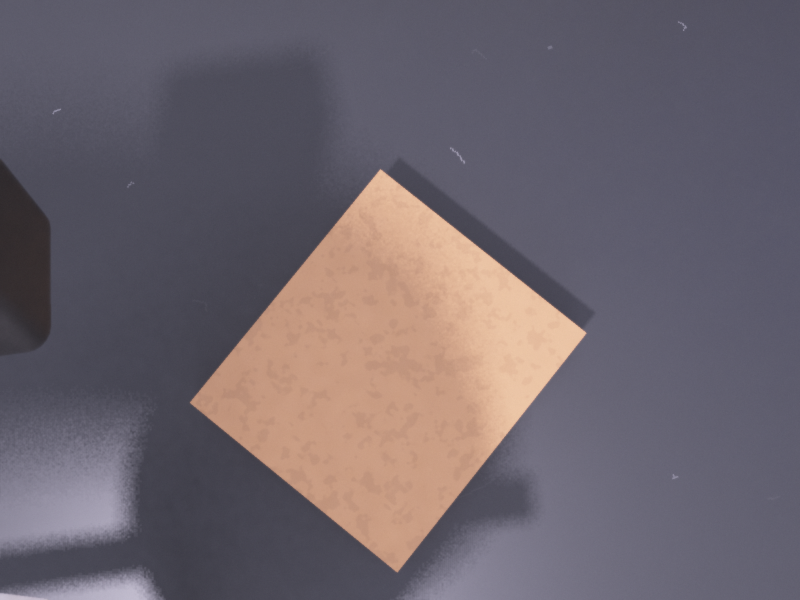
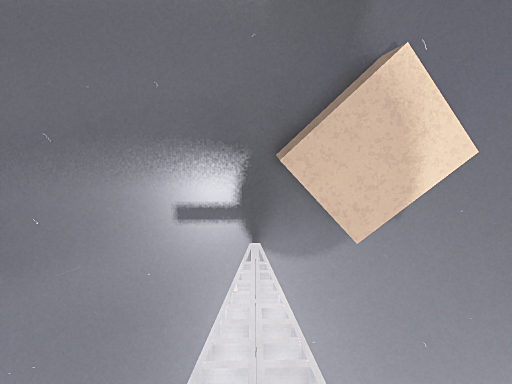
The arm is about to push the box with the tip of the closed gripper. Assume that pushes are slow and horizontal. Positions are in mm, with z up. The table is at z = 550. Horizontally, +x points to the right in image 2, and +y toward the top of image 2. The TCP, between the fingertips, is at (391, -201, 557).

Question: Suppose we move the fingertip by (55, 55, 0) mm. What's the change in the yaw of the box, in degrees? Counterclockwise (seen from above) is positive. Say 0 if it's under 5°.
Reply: 0

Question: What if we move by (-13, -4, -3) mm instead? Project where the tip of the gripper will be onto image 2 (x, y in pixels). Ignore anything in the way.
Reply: (236, 252)

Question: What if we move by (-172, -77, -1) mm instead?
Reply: (33, 337)

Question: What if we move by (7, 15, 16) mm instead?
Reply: (266, 241)
